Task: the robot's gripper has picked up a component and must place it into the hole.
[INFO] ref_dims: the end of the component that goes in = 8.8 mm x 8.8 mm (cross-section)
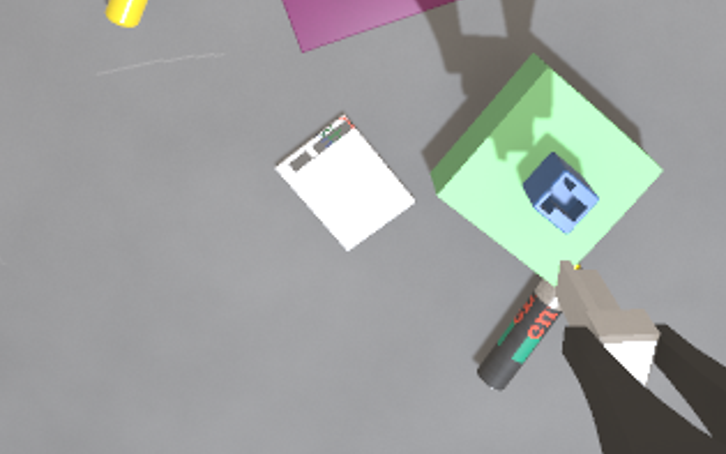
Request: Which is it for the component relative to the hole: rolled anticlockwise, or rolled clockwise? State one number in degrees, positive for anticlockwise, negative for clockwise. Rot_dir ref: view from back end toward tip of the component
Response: 37.1

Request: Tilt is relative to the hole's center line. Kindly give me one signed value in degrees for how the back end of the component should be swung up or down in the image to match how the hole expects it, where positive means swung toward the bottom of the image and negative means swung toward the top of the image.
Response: -2.6°

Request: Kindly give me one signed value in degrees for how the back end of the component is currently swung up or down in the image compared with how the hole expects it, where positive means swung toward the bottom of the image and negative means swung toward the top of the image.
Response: +2.6°

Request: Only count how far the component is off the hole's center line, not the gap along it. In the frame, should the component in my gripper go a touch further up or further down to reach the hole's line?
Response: up

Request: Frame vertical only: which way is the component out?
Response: Toward the bottom

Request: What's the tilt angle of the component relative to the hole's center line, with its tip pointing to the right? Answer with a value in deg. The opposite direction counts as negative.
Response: -2.8

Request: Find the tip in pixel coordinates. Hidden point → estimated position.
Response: (575, 276)

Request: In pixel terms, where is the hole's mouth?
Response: (566, 203)

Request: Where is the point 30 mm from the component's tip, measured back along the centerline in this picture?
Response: (619, 354)

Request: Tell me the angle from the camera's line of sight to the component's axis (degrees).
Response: 35.0°

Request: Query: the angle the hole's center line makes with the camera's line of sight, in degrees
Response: 26.9°

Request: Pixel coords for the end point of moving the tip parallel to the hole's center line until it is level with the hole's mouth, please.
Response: (547, 224)

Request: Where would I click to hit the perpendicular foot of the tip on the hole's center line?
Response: (598, 252)
